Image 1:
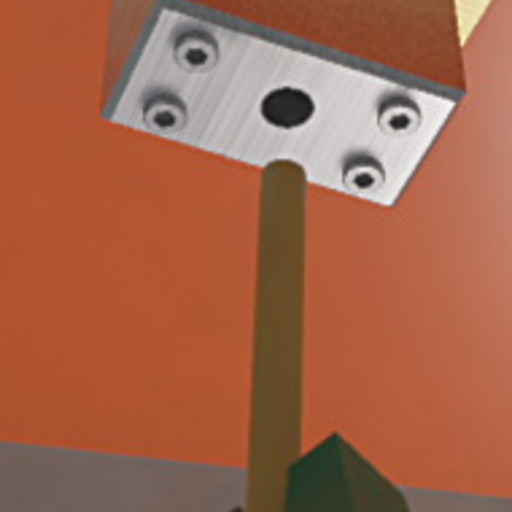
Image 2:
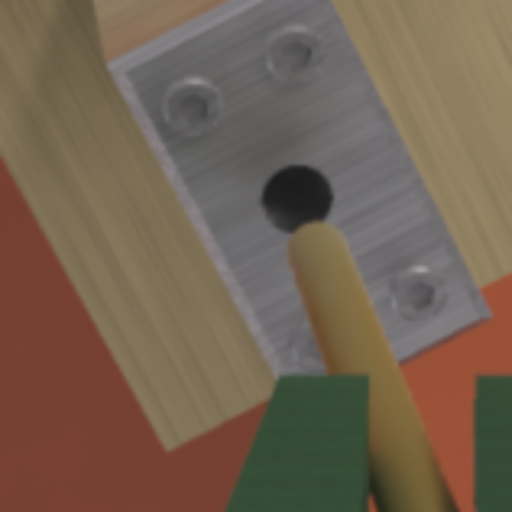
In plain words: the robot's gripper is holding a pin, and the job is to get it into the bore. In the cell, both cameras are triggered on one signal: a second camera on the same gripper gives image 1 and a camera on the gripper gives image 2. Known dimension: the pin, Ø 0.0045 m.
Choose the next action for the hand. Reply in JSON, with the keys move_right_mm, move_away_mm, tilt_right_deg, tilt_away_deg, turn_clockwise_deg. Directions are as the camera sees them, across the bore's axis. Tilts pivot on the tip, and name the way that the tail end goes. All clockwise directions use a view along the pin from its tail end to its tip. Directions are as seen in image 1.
{"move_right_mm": 0.5, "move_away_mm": 0.3, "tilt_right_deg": 2, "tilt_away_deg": 1, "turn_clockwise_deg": 0}
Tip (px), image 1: [283, 174]
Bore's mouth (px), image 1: [287, 107]
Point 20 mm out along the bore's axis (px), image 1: [289, 251]
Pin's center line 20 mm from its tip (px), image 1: [278, 327]
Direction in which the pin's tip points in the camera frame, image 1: [0.01, -0.66, 0.75]
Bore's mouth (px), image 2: [297, 199]
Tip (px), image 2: [316, 250]
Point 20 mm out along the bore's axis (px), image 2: [332, 290]
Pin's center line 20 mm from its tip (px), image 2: [359, 361]
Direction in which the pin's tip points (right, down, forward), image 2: [-0.19, -0.25, 0.95]
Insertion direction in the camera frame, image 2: [-0.18, -0.22, 0.96]
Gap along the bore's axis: 1.01 cm
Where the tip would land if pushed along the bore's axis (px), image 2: [299, 206]
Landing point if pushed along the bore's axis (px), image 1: [282, 105]

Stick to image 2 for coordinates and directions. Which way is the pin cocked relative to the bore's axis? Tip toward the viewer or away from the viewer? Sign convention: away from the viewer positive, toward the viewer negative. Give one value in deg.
-2
